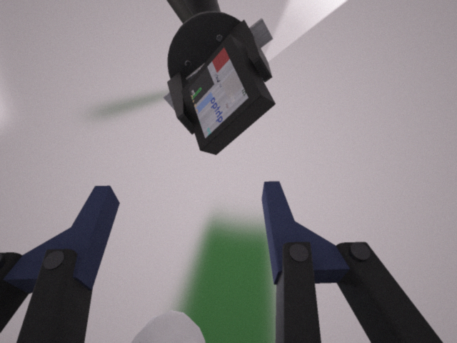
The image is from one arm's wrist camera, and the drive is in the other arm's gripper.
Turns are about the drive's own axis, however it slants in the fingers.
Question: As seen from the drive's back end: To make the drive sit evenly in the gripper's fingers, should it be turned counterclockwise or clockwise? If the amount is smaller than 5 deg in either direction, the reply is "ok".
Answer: Counterclockwise
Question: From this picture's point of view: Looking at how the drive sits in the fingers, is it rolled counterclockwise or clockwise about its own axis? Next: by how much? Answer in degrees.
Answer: Counterclockwise, 17 deg
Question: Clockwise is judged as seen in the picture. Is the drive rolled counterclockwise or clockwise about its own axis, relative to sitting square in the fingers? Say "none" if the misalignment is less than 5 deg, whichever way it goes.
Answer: Counterclockwise
